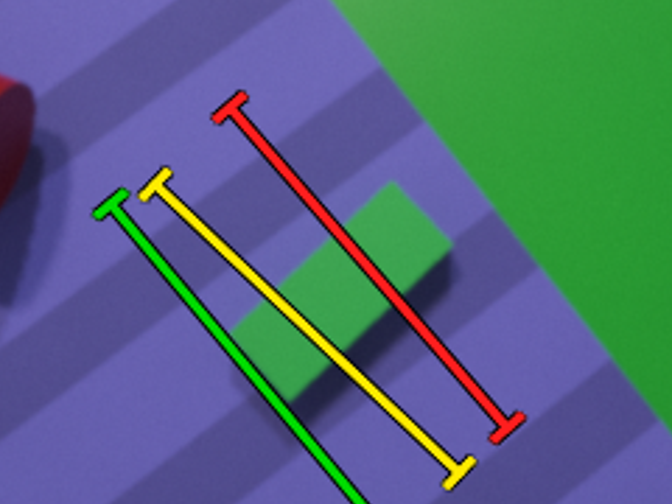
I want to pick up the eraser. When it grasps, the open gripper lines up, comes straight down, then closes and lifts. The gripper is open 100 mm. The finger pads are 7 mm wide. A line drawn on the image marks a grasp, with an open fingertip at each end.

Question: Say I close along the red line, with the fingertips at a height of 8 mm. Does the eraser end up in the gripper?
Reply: Yes
